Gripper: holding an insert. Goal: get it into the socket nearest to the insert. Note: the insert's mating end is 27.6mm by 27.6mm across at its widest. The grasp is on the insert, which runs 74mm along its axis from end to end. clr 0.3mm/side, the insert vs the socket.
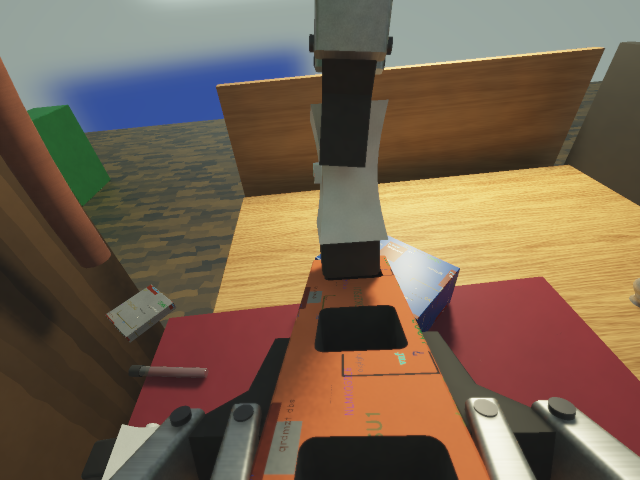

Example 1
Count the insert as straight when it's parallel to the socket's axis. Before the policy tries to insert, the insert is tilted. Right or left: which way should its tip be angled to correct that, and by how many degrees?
Right, 2 degrees

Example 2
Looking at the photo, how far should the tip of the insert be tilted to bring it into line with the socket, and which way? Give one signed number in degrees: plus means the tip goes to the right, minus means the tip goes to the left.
2°

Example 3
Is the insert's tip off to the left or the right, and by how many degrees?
The left, 2°

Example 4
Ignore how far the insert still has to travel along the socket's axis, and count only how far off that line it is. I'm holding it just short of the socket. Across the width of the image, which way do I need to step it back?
To the right.

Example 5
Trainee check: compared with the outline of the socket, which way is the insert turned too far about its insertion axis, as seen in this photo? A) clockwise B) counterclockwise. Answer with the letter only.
B

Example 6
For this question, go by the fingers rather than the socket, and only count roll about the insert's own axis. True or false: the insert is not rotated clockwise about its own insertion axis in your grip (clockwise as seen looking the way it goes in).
True

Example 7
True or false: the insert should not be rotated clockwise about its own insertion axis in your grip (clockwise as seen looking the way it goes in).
False
